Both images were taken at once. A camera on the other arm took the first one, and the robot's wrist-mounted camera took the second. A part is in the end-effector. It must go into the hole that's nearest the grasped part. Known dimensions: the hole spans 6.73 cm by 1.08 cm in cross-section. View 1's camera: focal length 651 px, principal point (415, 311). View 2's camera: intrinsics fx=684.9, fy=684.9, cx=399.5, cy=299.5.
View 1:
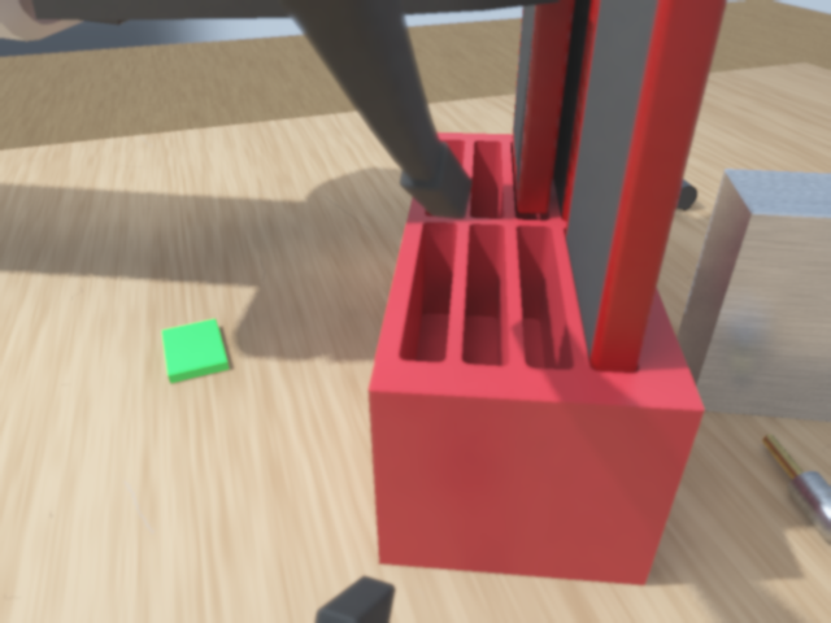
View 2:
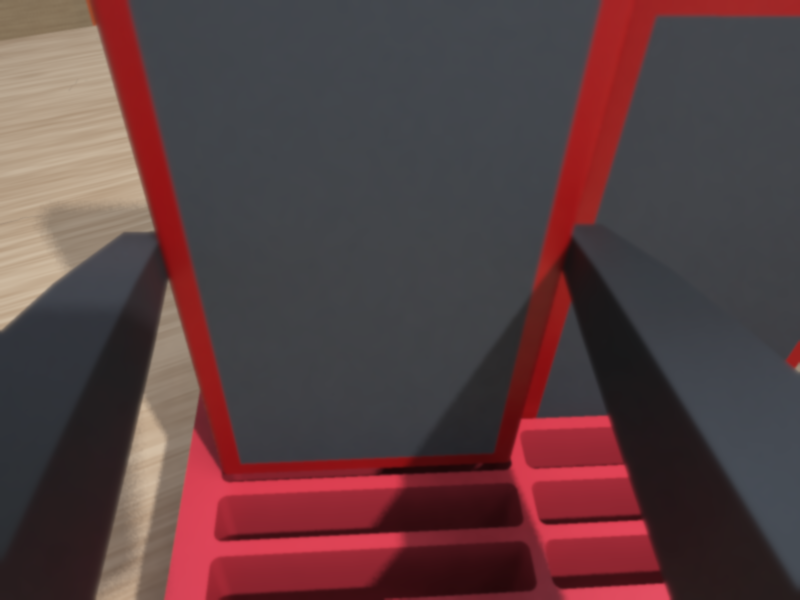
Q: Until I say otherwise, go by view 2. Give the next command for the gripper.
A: It's lined up and straight, so guide it straight in.
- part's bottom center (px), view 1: (527, 171)
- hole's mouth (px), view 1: (527, 176)
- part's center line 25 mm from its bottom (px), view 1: (535, 99)
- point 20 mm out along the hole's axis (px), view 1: (533, 119)
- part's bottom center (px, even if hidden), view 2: (368, 452)
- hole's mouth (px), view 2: (368, 455)
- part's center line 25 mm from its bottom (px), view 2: (368, 386)
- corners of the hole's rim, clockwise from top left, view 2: (225, 442), (505, 430), (513, 469), (220, 482)
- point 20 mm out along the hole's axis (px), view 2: (368, 405)
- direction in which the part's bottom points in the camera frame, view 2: [-0.03, 0.71, 0.71]
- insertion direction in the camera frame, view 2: [-0.03, 0.71, 0.71]
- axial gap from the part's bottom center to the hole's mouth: 1.7 mm
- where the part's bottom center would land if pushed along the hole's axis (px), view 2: (368, 456)
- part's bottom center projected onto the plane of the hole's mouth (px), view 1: (527, 176)
